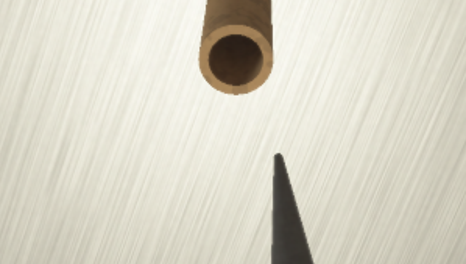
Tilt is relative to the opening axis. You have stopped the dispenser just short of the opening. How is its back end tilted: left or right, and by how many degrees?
Right, 2°
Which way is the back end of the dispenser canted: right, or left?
It's canted right.
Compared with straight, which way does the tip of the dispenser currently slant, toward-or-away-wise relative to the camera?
Away from the camera
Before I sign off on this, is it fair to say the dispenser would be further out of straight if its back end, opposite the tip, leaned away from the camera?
No
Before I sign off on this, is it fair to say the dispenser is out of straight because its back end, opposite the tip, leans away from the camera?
No
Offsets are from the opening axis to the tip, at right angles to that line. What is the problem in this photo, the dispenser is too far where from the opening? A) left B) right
B
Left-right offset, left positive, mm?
-7 mm
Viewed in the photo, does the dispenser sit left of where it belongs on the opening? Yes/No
No
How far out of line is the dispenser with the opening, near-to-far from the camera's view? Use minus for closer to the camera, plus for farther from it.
-1 mm
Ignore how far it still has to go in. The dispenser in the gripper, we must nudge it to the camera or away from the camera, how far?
Away from the camera, 1 mm.
